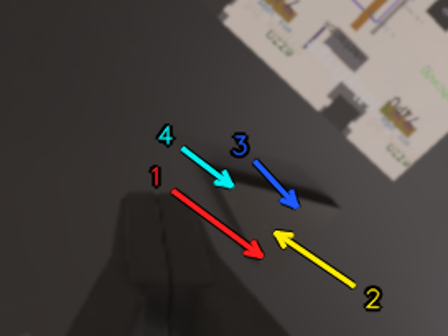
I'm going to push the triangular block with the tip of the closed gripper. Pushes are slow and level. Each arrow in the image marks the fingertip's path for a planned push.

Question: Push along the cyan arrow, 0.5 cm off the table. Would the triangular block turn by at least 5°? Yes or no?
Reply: No

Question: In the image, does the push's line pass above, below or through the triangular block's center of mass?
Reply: Through it

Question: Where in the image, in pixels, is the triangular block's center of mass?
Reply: (271, 217)

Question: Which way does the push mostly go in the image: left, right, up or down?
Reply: right

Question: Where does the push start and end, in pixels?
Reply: From (183, 149) to (231, 185)
